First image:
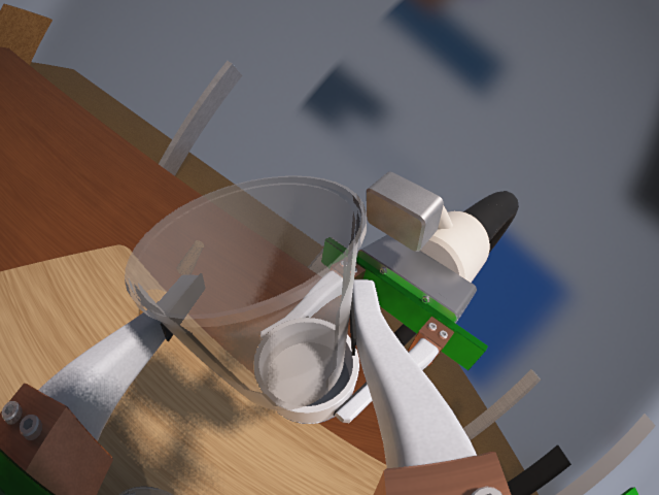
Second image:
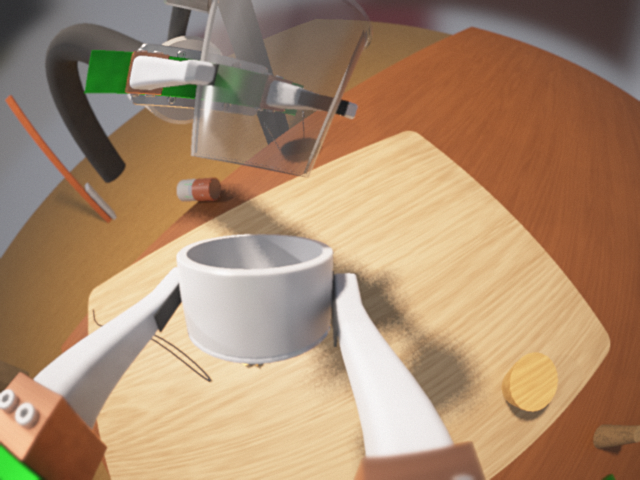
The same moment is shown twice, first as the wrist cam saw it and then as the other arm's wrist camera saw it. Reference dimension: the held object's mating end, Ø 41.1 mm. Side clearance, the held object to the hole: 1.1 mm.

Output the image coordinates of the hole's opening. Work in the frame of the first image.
[305, 361]
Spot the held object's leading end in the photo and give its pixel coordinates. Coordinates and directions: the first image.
[286, 359]
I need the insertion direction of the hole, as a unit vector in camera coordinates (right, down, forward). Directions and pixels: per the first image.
[-0.01, 0.72, 0.69]
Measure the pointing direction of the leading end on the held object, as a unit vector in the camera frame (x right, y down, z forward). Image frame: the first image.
[0.12, 0.82, 0.56]
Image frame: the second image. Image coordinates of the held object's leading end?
[250, 165]
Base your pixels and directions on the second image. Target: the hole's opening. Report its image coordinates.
[254, 248]
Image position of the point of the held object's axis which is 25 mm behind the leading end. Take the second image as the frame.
[266, 96]
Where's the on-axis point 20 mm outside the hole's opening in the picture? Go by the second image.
[254, 183]
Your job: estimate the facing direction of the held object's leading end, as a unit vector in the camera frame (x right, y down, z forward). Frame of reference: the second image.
[-0.23, 0.95, 0.22]
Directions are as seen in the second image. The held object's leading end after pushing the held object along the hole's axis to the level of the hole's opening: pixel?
[250, 240]
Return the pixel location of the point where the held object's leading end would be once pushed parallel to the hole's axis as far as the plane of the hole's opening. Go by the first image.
[293, 383]
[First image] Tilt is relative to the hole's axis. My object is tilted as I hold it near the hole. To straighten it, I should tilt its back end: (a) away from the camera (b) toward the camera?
b
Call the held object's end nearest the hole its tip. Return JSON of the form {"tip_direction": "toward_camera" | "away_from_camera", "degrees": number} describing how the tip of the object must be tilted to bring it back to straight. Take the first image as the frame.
{"tip_direction": "away_from_camera", "degrees": 11}
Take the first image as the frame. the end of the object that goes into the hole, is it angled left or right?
right
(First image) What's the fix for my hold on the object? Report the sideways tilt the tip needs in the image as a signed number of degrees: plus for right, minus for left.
-5°
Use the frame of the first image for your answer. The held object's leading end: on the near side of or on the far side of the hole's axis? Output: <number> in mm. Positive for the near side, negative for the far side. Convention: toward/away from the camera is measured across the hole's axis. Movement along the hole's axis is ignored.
9.4
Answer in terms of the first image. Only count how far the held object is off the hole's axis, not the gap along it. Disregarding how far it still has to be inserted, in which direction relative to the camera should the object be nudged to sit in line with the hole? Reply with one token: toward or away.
away
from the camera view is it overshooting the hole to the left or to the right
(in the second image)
to the left
